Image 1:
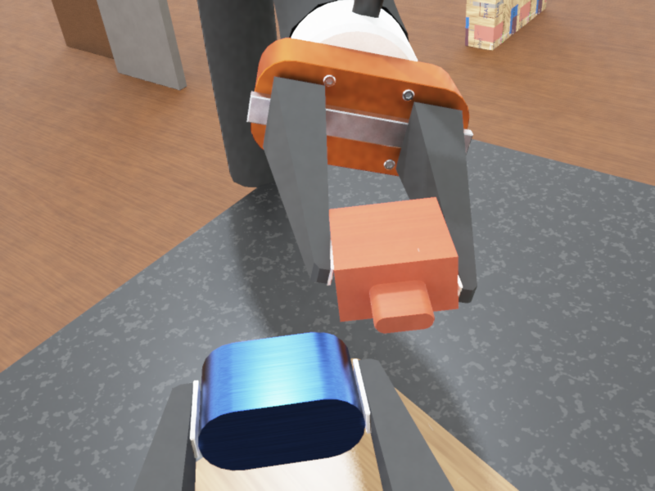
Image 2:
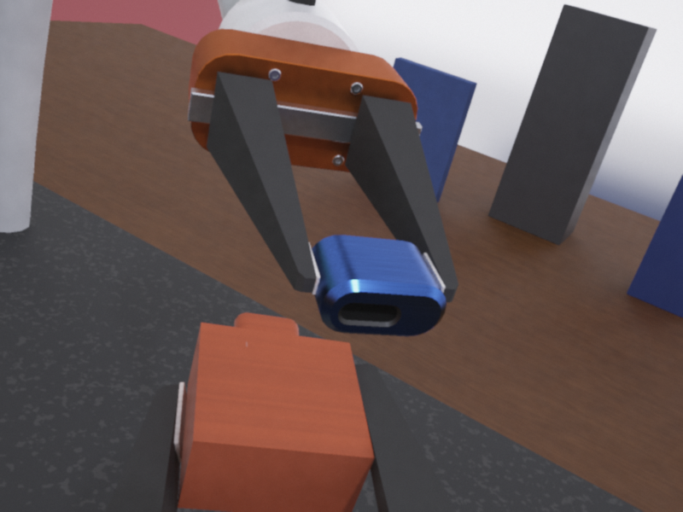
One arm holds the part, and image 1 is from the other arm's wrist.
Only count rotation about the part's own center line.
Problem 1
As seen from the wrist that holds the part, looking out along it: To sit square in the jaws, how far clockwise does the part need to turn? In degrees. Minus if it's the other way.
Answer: -17.5

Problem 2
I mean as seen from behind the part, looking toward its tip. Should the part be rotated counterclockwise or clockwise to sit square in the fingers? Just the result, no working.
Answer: counterclockwise

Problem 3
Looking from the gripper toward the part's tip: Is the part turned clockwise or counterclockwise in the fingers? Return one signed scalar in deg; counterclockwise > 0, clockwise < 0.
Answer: -17.5

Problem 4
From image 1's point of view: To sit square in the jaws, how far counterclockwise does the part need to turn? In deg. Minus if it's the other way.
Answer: -17.5
